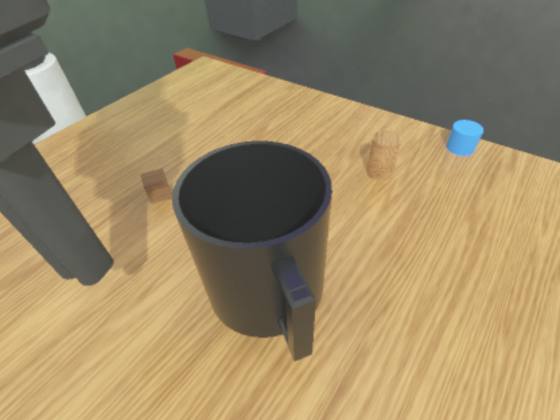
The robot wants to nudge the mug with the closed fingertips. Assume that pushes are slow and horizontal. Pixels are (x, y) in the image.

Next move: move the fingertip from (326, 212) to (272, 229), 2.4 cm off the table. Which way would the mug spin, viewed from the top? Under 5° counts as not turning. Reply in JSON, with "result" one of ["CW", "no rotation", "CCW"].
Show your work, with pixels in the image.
In the image, it goes mostly left.
The center of mass is at (264, 256). Projected to the push's height, it's at (266, 271).
The push's line passes above the center of mass.
Pushing left, above the center of mass, turns it counterclockwise.
Answer: {"result": "CCW"}
